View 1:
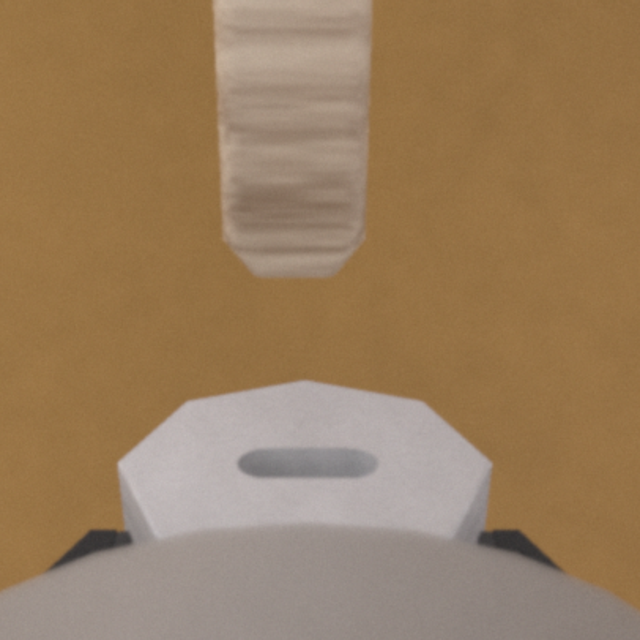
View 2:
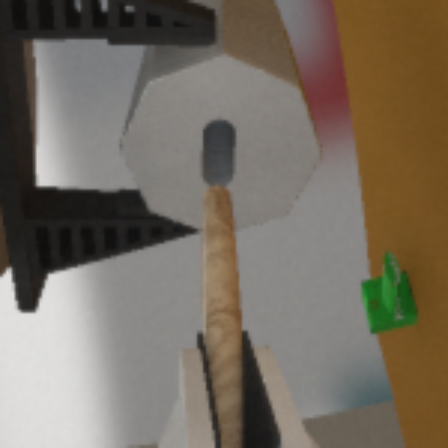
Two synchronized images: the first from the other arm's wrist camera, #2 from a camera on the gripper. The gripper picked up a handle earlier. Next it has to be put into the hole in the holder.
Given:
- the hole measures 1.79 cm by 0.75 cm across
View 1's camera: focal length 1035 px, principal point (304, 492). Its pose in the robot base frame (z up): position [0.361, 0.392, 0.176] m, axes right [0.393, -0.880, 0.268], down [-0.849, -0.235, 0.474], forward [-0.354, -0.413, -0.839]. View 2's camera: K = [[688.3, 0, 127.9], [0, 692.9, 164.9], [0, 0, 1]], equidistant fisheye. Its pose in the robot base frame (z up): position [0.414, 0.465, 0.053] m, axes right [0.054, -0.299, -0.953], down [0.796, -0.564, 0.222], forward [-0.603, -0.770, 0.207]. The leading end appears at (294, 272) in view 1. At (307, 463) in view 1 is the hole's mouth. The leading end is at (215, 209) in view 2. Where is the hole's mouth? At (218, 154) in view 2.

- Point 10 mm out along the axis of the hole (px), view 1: (308, 391)
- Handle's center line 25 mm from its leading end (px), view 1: (293, 31)
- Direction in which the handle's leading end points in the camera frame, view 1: [0.00, 0.87, 0.50]
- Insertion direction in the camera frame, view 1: [0.00, 0.85, 0.53]
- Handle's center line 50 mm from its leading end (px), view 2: (223, 405)
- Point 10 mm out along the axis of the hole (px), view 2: (218, 176)
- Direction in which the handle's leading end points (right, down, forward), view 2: [0.08, -0.50, 0.86]
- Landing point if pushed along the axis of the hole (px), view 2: (216, 148)
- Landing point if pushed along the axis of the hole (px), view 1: (295, 465)
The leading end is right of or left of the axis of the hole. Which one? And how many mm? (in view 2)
Left, 1 mm
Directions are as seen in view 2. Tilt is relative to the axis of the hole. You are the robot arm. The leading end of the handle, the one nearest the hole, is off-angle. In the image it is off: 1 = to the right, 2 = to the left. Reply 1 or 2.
2
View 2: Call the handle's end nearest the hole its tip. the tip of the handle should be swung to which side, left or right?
right
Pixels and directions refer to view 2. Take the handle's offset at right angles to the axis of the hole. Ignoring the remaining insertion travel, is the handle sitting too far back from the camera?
No.
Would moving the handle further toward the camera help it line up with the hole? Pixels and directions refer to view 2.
No
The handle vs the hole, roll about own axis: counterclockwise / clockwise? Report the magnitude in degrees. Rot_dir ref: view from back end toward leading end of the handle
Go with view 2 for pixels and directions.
0°
